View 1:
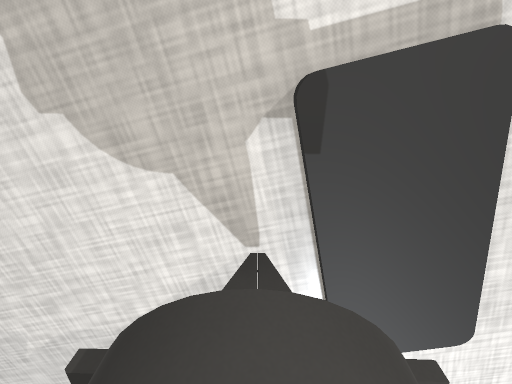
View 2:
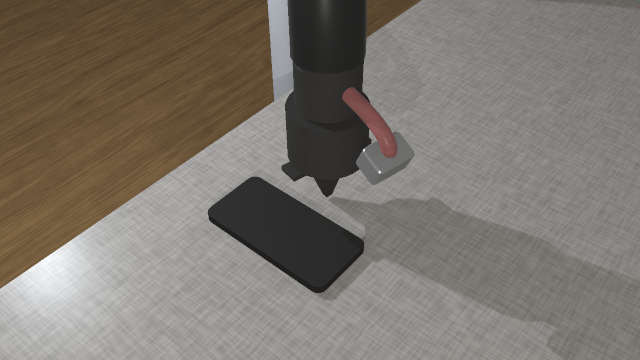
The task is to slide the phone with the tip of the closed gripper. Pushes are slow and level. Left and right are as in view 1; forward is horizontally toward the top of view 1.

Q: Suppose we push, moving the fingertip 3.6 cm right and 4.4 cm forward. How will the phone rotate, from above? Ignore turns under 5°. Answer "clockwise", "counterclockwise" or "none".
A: clockwise

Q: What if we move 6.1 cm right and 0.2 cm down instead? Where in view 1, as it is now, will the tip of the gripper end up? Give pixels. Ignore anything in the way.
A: (385, 257)

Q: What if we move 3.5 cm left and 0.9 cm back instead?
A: (185, 272)
